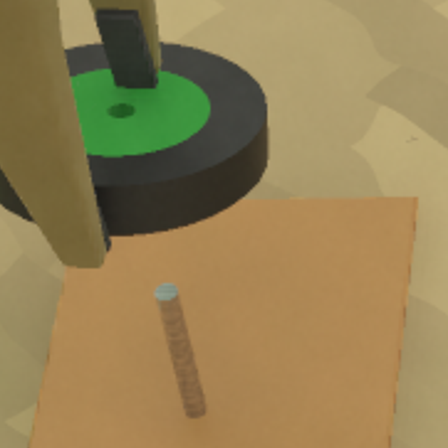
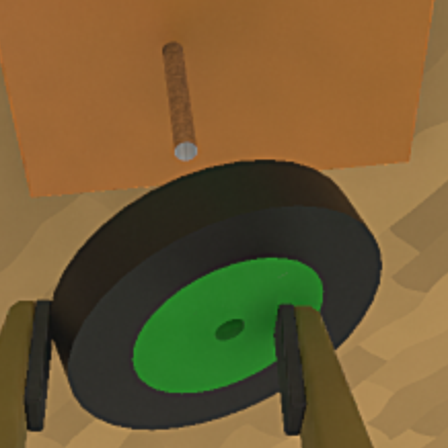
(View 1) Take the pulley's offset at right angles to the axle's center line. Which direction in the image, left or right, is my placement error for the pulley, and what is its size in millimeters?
Left, 1.5 mm
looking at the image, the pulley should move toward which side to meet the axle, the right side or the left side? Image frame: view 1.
the right side
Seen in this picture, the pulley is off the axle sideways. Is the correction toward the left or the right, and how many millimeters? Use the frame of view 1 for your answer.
Toward the right, 1.5 mm
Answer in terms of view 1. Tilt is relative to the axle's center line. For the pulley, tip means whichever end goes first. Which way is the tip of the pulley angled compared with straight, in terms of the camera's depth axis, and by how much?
Toward the camera, 14°
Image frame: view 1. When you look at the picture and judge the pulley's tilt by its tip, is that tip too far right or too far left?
The tip is too far left.
